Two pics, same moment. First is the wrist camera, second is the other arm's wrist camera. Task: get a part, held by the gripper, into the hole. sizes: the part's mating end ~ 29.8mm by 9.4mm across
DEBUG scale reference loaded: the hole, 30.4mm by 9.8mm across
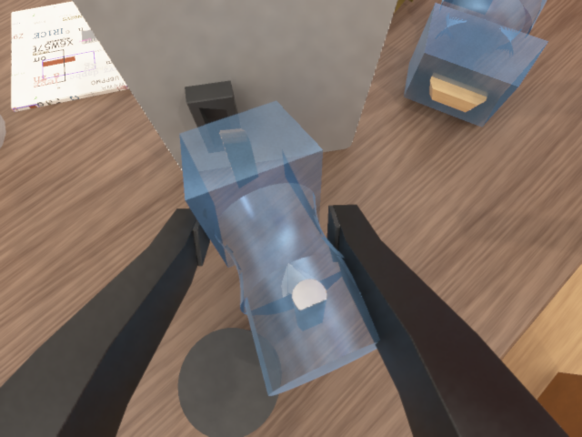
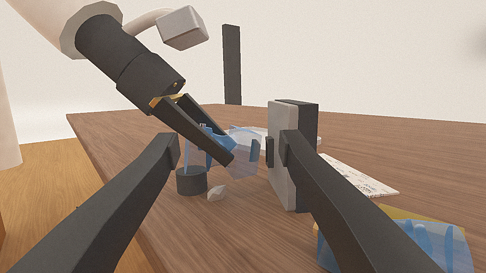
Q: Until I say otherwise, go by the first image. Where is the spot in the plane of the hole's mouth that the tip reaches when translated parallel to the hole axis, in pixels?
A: [232, 122]
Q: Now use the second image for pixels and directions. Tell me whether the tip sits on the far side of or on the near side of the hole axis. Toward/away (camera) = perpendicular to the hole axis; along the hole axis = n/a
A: Near side
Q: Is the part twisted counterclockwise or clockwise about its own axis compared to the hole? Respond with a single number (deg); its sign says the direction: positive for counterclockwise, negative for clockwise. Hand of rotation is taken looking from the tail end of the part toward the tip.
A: 1
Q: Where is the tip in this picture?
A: [258, 151]
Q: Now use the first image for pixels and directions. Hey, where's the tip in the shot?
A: [236, 147]
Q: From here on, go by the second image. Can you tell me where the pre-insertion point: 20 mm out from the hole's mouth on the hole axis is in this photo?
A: [251, 152]
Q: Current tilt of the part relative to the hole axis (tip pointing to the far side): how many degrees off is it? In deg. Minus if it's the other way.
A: 14
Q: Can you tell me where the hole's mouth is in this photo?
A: [266, 152]
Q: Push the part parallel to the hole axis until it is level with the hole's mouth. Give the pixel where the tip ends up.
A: [267, 151]
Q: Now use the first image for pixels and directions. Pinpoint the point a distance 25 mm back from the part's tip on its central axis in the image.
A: [257, 196]
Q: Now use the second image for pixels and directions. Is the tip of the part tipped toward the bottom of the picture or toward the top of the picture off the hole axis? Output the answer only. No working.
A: Down
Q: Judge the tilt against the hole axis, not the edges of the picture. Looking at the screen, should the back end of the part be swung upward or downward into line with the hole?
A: downward
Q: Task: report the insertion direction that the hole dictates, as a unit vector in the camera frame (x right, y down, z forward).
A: [0.99, -0.04, 0.11]
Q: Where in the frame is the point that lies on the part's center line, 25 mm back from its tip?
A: [239, 151]
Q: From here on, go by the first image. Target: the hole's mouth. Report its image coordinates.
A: [219, 128]
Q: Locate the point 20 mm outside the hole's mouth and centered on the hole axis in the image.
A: [224, 171]
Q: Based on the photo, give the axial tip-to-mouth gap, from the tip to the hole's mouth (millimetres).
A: 11.6 mm
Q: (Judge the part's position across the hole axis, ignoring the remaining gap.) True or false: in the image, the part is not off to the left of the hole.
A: True
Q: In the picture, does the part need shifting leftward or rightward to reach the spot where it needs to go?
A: It needs shifting leftward.
